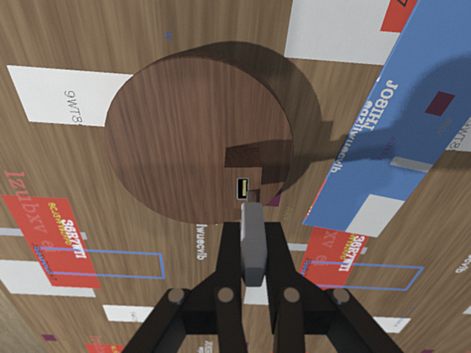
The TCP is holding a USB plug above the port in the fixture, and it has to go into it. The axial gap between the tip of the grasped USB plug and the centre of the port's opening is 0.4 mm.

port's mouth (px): (242, 189)
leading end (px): (250, 200)
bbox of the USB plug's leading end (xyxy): [246, 190, 255, 209]
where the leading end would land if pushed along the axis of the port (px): (250, 199)
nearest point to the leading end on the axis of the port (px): (242, 189)
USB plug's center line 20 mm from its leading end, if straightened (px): (252, 228)
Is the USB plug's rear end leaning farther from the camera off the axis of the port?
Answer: no
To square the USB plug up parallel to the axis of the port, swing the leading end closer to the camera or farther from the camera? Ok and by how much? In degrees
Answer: 2° closer
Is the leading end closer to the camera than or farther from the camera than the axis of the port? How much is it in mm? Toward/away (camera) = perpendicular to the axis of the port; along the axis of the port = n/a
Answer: 7 mm farther
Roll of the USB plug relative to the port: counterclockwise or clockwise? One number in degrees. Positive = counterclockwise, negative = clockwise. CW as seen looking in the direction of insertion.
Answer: 0
